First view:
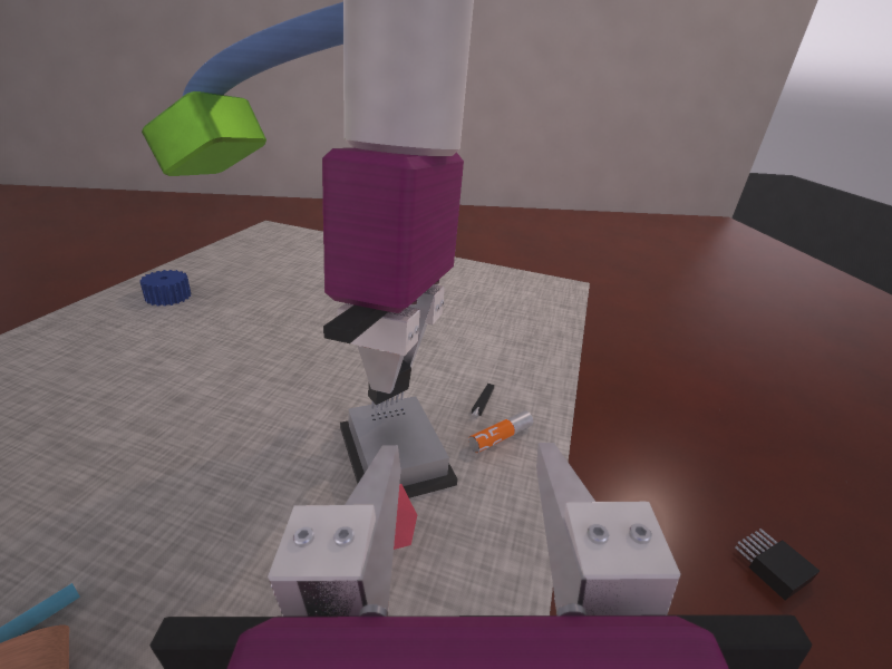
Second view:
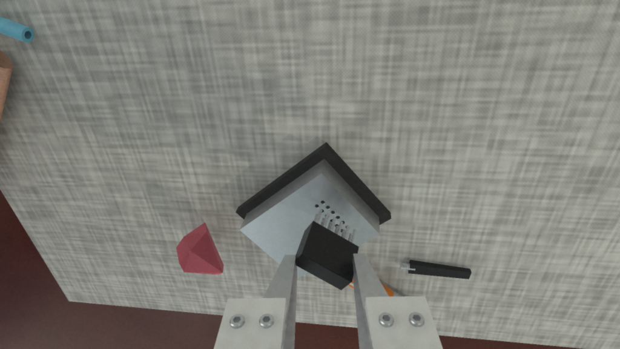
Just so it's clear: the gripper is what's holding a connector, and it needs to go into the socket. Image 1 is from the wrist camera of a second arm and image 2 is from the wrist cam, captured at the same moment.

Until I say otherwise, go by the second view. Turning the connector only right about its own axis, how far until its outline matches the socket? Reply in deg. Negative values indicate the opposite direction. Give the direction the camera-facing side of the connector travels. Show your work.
Across its leading end, its midline runs from (318, 212) to (352, 232)
Matched to the socket, that would run from (322, 209) to (348, 234)
So it's rolled about 19° left
=> +19
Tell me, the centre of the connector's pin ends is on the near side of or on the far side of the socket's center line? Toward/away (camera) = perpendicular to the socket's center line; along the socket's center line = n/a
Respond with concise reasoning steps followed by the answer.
The second view: leading end at (336, 222), socket at (332, 216)
The first view: leading end at (387, 403), socket at (388, 414)
Let g be the gap along the axis, d the offset away from the second view's camera, and s the offset to the right in the second view
s ≈ 1.9 mm
In the second view it looks 2.2 mm out along the axis: 0.63 g + 0.78 d - 0.01 s = 2.2
In the first view it looks 6.0 mm out along the axis: 0.76 g - 0.3 d + 0.58 s = 6.0
Solving: g = 5.7 mm, d = -1.8 mm
=> Near side
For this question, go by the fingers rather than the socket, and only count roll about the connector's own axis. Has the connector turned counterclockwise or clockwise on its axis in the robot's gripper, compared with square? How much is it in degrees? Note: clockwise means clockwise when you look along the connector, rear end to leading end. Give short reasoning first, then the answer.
Across its leading end, its midline runs from (318, 212) to (352, 232)
Square in the fingers, that would run from (316, 219) to (355, 225)
So it's rolled about 30° clockwise
=> Clockwise, 30 deg
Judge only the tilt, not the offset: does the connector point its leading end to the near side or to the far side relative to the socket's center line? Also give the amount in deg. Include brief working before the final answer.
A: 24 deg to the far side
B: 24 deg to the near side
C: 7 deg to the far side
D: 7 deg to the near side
If it were straight, the connector would be seen about 40° from end-on
It's seen about 47° from end-on
Its rear end leans 47 - 40 = 7° to the far side, so its leading end points to the near side
=> D
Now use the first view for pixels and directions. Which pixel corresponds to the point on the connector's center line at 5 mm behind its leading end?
(387, 397)
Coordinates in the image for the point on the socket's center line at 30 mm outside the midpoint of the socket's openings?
(389, 371)
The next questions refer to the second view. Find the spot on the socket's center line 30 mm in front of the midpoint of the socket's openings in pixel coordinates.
(326, 266)
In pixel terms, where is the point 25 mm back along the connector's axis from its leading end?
(323, 269)
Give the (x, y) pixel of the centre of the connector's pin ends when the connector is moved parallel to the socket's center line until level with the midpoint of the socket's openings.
(336, 214)
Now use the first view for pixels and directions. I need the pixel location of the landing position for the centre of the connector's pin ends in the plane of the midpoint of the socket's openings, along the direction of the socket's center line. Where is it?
(387, 411)
